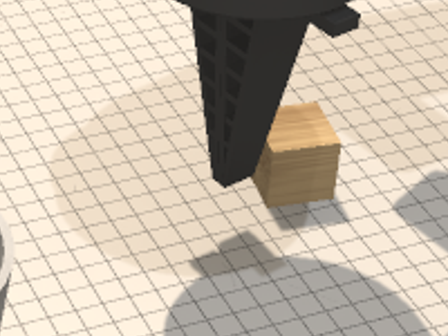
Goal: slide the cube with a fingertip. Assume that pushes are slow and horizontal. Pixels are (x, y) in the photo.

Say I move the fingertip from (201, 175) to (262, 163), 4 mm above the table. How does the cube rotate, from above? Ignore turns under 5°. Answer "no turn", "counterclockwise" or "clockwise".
clockwise
